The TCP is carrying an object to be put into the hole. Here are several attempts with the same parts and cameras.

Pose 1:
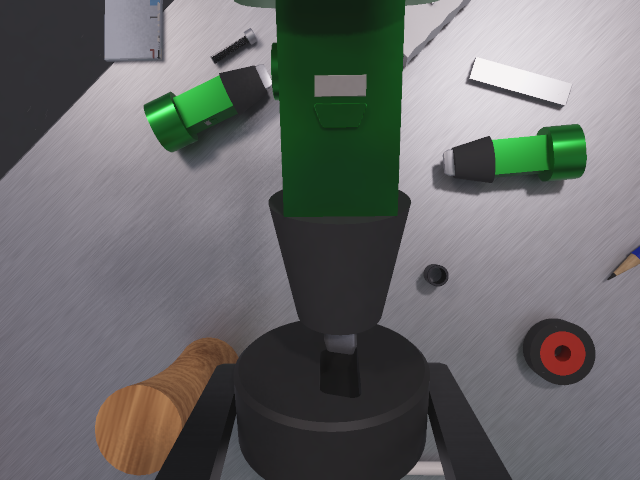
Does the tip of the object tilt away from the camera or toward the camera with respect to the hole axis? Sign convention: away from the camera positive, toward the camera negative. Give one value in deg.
0
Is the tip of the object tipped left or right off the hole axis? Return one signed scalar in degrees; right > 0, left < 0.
0
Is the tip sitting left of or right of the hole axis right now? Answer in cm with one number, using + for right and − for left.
0.01
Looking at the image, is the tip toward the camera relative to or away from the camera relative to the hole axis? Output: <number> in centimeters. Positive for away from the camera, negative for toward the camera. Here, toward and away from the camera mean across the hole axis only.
-0.01
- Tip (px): [339, 336]
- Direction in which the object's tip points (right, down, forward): [0.01, 0.94, 0.34]

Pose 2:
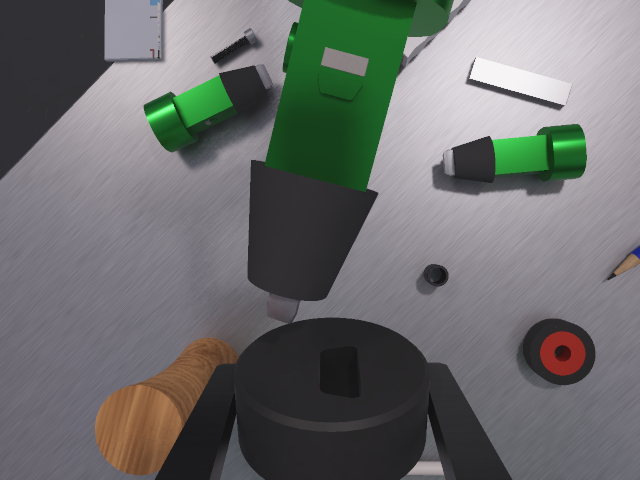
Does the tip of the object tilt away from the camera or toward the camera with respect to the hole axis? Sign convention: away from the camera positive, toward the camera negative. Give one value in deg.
-10
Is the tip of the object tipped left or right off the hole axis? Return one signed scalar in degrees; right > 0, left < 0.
-16
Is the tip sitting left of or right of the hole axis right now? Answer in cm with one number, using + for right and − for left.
-1.15
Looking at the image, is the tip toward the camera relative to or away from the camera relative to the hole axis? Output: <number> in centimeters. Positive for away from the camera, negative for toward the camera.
0.43
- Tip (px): [280, 311]
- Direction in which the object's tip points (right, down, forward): [-0.25, 0.96, 0.15]

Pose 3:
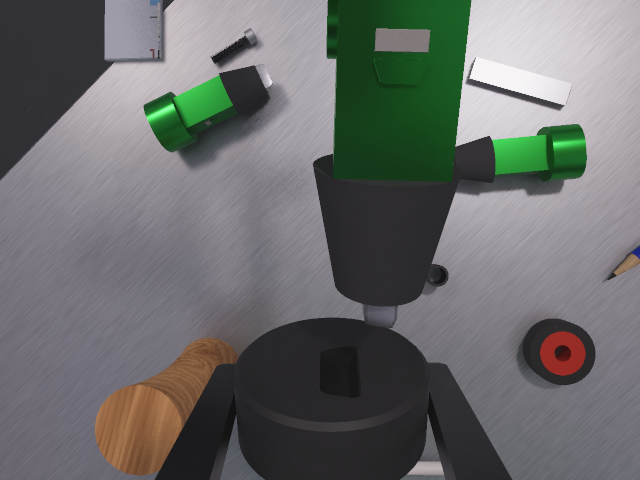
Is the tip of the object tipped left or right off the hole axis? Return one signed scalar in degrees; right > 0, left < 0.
-2
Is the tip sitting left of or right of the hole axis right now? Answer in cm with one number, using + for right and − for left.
0.71
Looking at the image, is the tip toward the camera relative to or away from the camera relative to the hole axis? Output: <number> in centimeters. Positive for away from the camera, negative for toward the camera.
-0.08
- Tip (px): [376, 310]
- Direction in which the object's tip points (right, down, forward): [-0.02, 0.94, 0.34]
